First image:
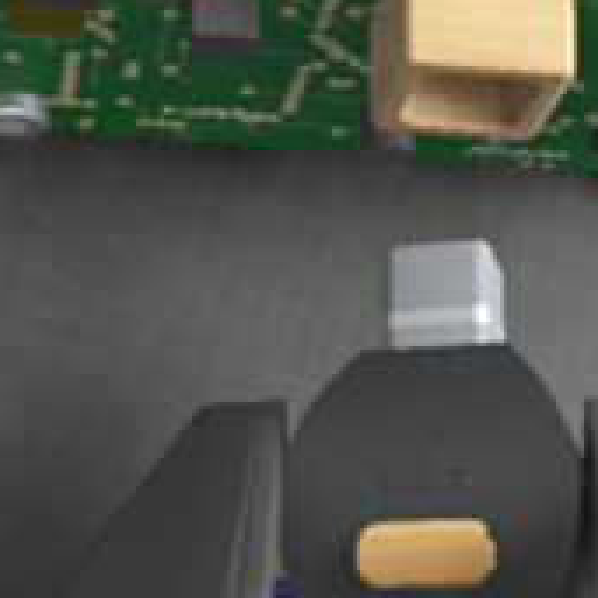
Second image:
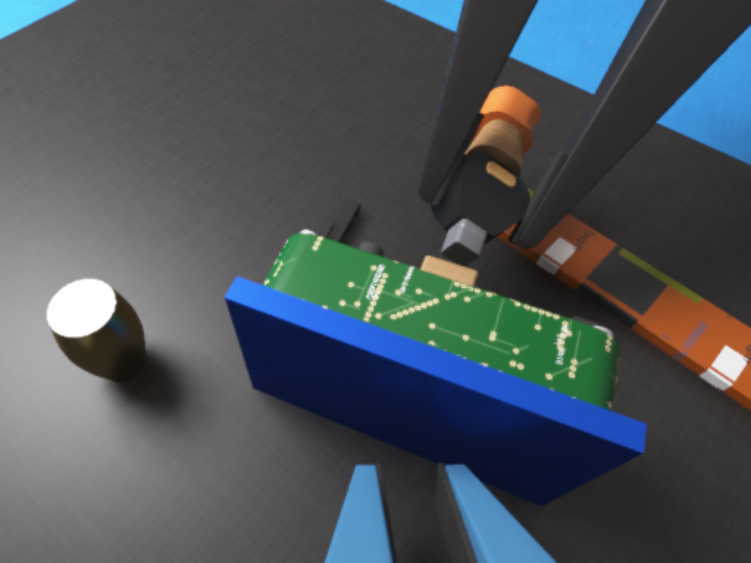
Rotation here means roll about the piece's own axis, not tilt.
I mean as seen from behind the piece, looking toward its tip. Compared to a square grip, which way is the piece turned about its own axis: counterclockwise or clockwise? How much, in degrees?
10.6 degrees counterclockwise
